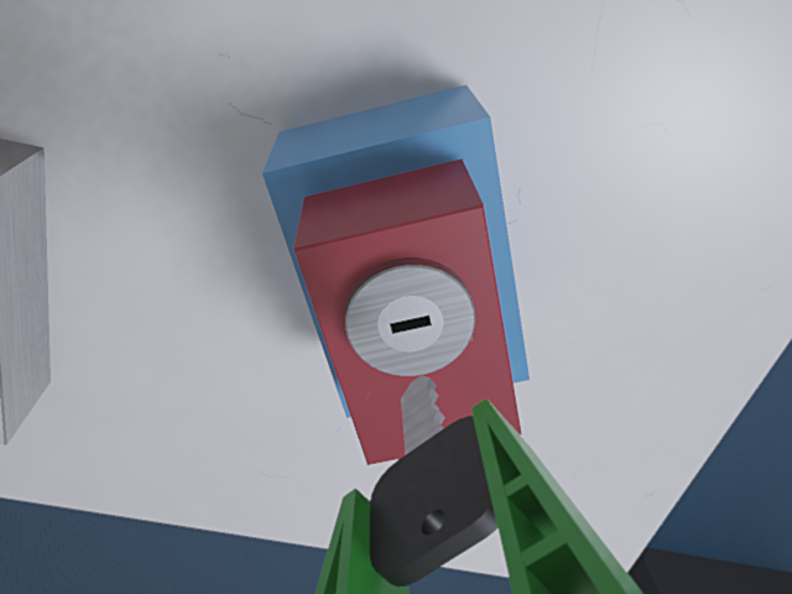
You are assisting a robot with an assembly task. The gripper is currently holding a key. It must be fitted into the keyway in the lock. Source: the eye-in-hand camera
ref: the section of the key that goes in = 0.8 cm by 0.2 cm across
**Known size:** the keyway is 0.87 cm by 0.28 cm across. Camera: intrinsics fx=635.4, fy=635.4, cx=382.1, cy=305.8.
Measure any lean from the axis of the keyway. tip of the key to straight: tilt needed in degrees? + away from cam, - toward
-6.5°
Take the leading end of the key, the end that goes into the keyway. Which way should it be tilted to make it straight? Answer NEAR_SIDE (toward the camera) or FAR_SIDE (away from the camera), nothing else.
NEAR_SIDE
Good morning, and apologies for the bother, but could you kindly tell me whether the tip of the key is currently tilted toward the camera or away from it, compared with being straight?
Away
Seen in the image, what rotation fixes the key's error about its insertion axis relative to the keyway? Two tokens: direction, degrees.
clockwise 26.3
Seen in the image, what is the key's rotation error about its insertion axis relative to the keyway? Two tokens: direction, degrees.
anticlockwise 26.3
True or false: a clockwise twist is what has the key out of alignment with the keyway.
False
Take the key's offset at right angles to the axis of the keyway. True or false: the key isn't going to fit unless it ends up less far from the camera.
True
